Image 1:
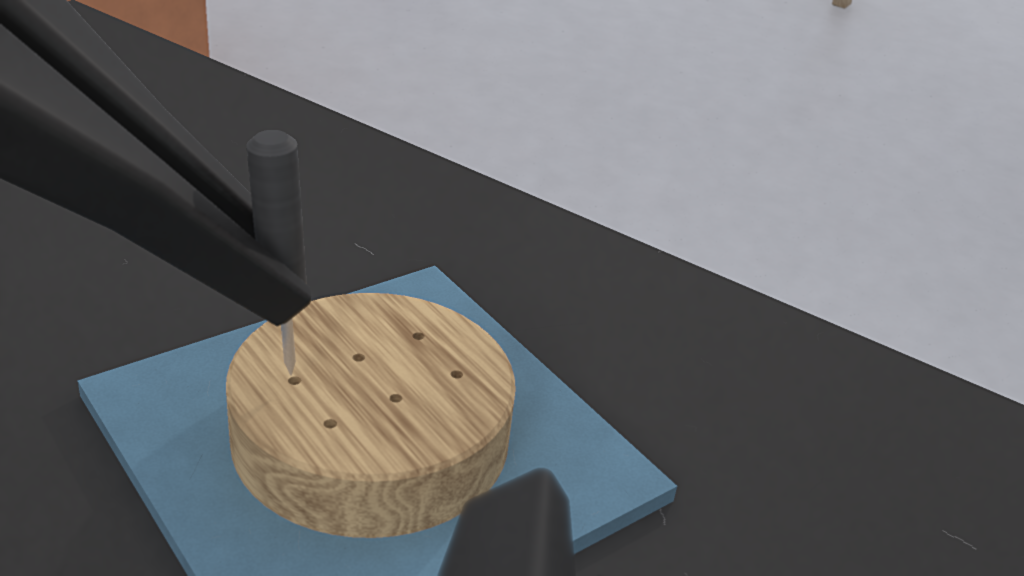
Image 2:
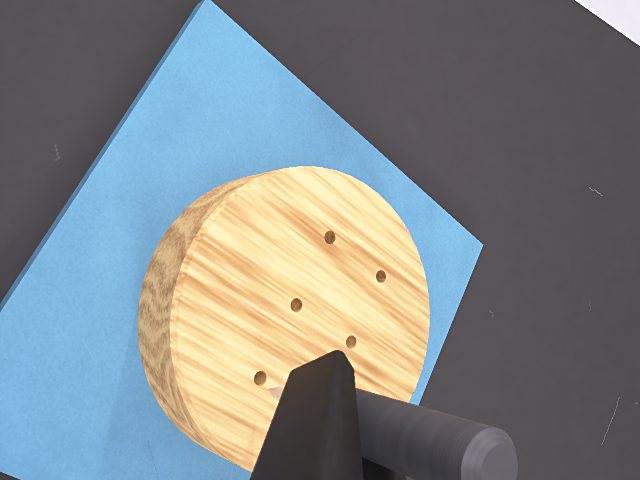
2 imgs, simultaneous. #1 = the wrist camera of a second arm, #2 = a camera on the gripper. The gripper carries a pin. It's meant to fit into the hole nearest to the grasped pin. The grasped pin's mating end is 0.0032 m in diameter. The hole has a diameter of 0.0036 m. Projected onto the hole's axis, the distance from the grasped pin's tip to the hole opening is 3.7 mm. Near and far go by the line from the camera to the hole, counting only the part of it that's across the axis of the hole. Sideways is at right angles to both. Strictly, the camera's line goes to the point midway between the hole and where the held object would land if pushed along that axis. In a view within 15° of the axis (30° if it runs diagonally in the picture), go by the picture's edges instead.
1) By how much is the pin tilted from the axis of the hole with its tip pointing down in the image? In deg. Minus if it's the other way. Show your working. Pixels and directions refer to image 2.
Tip at [268, 389]
50 mm back along its center line: [401, 436]
If it were straight, that would be at [411, 431]
The difference has a component of 6.8 px down in the image
At about 5.8 px/mm, that's 6.8 / 5.8 = 1.2 mm
Its rear end leans asin(1.2 / 50) = 1° that way, so its tip points up in the image
So: -1
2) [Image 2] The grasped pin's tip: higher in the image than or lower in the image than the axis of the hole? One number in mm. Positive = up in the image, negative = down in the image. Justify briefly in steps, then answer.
Tip at [268, 389], hole at [260, 378]
Gap along the axis ≈ 3.7 mm
Pushed straight in, it lands at [261, 387]
Its miss has a component of 8.1 px down in the image
Scale that way ≈ 4.2 px/mm
Offset = 8.1 / 4.2 = 1.9 mm
So: -1.9
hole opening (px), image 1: [294, 380]
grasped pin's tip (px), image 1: [291, 375]
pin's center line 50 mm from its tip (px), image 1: [278, 219]
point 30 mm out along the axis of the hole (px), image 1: [292, 293]
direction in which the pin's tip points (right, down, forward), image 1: [-0.05, 0.82, 0.57]
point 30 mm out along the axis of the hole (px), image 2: [332, 398]
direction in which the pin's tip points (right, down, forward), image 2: [-0.53, 0.02, 0.84]
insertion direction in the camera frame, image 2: [-0.57, 0.03, 0.82]
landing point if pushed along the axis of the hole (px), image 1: [291, 385]
